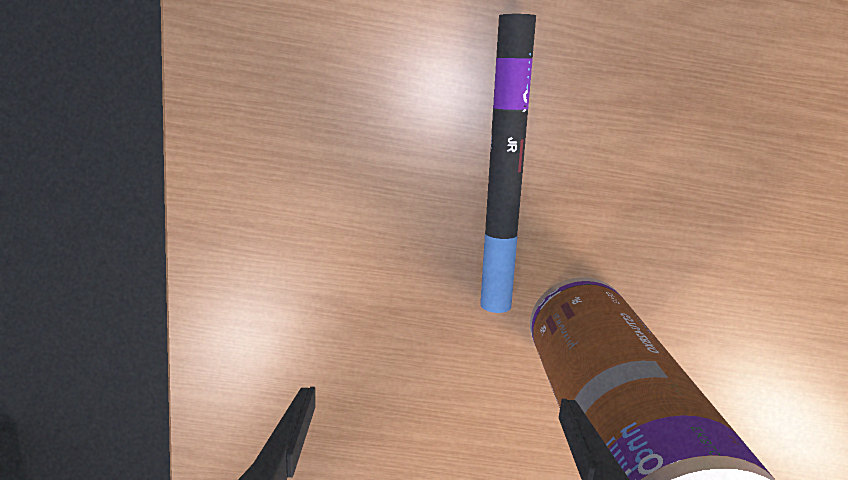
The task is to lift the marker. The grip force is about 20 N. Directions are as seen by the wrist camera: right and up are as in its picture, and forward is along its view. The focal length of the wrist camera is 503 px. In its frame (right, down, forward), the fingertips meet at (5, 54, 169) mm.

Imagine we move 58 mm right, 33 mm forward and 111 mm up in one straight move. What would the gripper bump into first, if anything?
Nothing

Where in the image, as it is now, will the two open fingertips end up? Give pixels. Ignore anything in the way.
(478, 92) and (681, 103)

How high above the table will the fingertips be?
37 mm

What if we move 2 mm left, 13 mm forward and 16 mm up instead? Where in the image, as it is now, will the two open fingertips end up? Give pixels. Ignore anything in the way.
(318, 340) and (544, 351)

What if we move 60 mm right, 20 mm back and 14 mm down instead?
(505, 465) and (779, 478)

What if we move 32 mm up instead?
(315, 299) and (559, 311)

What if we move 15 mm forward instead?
(324, 383) and (548, 394)

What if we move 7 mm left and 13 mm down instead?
(294, 434) and (538, 445)

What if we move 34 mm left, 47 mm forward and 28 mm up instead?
(259, 297) and (451, 306)

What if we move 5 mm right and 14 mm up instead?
(331, 354) and (575, 366)

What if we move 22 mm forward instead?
(328, 378) and (544, 388)
